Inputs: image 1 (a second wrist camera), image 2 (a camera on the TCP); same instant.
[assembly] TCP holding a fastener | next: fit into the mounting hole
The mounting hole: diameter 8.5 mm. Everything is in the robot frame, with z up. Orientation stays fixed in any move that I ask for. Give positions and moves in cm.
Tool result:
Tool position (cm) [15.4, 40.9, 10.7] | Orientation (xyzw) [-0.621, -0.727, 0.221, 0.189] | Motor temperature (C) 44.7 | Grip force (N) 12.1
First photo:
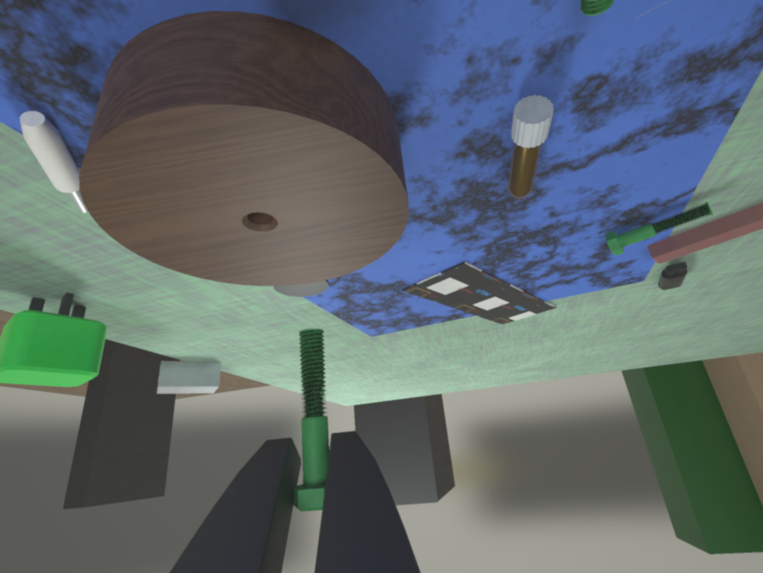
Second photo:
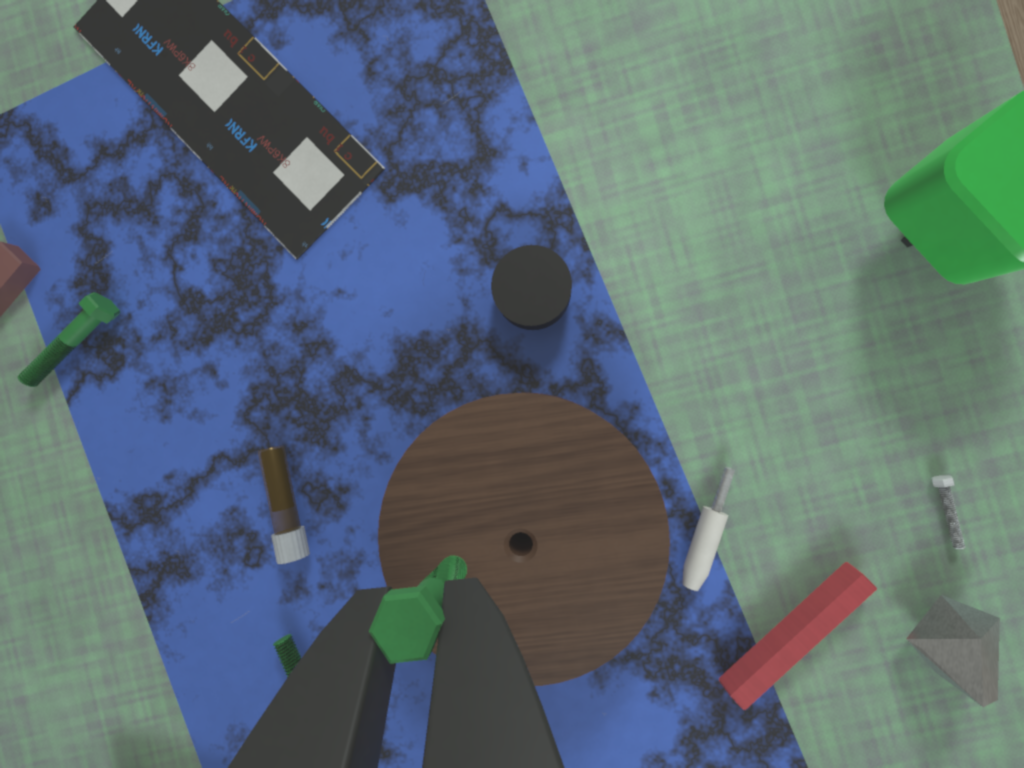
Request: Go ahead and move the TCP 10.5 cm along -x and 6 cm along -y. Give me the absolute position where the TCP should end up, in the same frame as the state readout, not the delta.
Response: [4.9, 34.9, 10.7]
